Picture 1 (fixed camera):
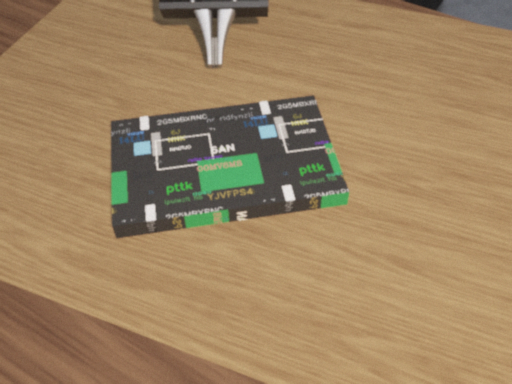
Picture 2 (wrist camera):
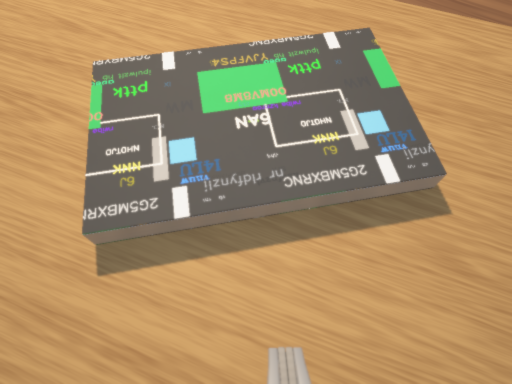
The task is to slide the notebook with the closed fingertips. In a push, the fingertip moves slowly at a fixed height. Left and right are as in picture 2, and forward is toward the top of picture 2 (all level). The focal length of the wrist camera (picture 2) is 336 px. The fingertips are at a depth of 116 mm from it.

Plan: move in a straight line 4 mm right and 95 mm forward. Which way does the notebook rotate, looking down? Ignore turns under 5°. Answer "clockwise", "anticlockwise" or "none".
anticlockwise

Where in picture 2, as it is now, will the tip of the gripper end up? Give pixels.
[285, 135]

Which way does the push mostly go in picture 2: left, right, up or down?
up

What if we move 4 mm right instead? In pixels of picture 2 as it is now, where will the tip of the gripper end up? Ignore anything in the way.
[297, 355]
